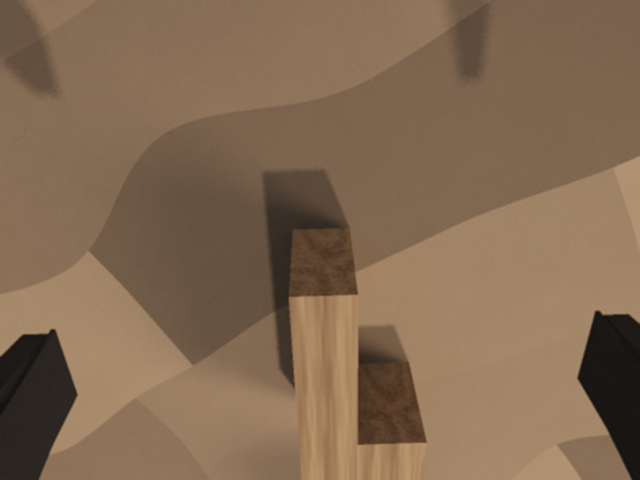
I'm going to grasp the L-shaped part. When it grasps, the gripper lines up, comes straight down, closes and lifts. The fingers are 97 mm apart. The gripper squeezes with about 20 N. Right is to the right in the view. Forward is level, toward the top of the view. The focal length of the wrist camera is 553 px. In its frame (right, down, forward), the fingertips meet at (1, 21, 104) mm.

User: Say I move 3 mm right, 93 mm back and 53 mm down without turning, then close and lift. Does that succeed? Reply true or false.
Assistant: false
